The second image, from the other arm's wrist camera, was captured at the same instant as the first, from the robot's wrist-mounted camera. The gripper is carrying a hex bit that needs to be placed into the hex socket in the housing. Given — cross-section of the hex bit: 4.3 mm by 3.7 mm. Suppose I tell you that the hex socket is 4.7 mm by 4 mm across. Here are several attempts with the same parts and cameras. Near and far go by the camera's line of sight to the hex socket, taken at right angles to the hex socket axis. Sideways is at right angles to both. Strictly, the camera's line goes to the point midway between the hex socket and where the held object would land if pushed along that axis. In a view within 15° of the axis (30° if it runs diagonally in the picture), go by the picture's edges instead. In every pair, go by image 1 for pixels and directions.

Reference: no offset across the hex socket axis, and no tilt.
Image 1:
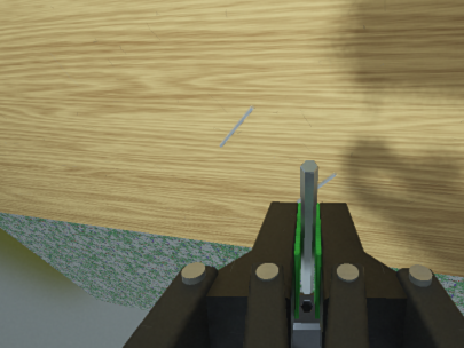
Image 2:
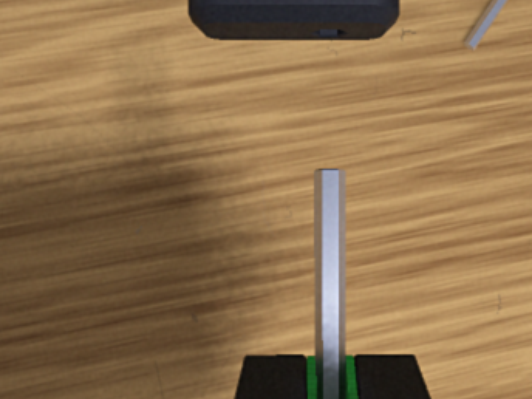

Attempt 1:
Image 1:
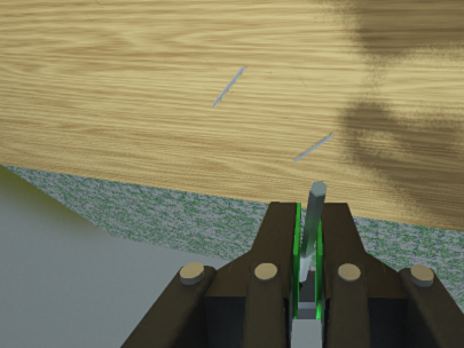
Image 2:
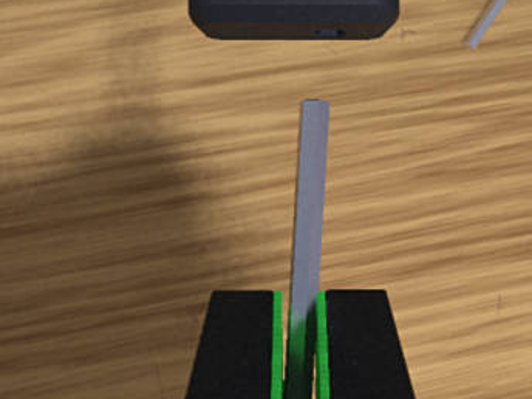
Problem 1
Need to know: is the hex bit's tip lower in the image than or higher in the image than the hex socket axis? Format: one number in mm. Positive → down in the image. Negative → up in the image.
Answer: -1.3

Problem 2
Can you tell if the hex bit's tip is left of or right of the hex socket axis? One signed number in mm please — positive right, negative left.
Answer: 1.9

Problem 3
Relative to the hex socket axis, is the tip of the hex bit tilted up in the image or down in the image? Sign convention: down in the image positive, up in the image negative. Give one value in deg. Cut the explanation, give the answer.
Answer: 1.5

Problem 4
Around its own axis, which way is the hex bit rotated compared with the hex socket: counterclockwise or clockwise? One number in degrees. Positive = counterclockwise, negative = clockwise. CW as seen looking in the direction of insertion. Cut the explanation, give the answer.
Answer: 17.5

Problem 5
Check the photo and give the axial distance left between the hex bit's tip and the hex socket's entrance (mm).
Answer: 8.7 mm

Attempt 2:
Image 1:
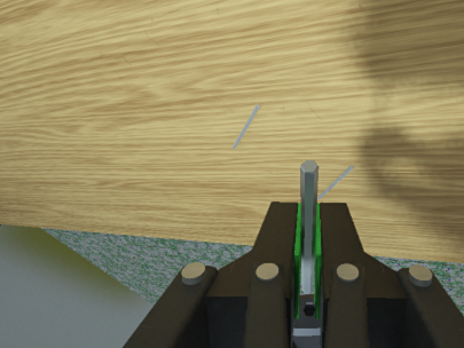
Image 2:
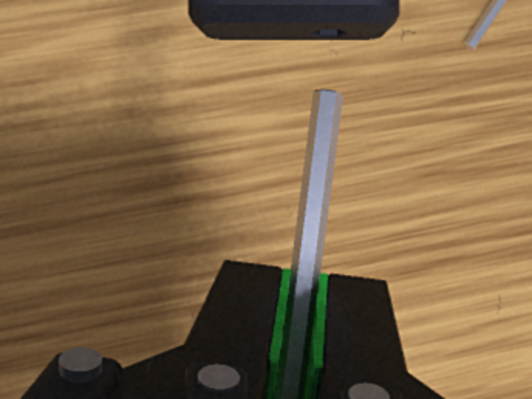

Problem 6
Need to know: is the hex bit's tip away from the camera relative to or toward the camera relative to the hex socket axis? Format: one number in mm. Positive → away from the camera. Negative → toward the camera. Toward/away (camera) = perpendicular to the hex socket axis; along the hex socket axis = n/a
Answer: 4.5

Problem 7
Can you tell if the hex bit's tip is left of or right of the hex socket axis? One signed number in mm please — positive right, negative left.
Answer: 1.7

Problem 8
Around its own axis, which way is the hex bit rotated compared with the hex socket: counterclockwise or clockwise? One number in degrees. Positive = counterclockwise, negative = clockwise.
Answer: 0.2

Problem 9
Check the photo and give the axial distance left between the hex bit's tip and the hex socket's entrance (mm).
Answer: 7.0 mm

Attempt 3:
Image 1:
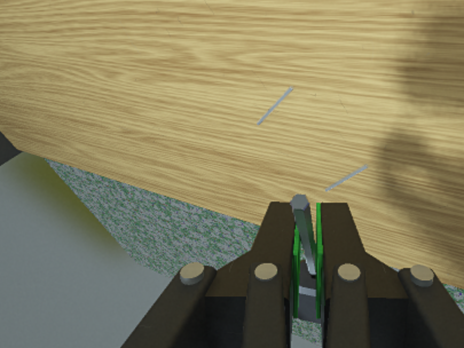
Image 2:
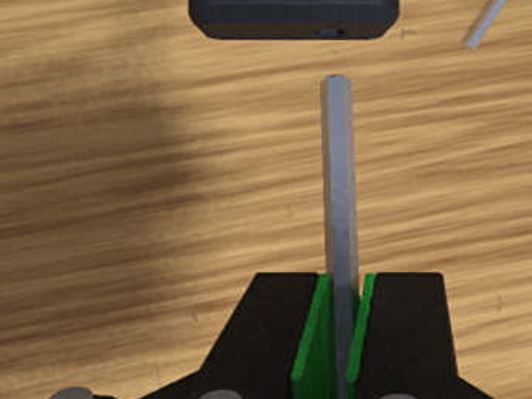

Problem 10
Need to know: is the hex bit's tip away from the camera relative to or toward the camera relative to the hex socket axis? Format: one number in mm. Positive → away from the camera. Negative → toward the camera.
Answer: -1.0

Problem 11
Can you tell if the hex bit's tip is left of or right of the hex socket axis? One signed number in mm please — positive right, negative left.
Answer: -0.9

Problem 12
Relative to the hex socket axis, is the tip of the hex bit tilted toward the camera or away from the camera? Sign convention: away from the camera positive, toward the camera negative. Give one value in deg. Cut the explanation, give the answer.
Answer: 12.6

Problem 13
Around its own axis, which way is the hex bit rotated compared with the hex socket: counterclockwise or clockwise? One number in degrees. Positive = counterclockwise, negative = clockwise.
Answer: 4.3

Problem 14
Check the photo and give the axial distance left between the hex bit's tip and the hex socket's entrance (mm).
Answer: 6.4 mm

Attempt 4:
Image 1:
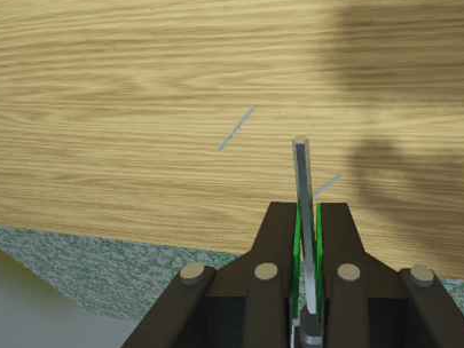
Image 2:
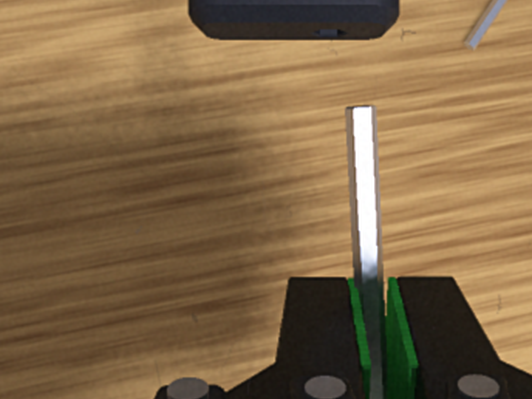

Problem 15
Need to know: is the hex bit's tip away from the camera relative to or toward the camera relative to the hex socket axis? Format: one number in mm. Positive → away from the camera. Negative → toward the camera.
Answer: -0.8

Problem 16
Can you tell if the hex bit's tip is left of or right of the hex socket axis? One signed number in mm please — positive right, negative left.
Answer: -4.1

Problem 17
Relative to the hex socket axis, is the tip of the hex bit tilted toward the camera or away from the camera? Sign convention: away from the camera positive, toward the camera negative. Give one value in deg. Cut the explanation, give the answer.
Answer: -11.2

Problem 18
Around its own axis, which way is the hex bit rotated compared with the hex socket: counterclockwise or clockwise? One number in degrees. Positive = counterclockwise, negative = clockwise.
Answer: -1.3

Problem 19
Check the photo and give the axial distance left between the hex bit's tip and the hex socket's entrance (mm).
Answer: 9.7 mm
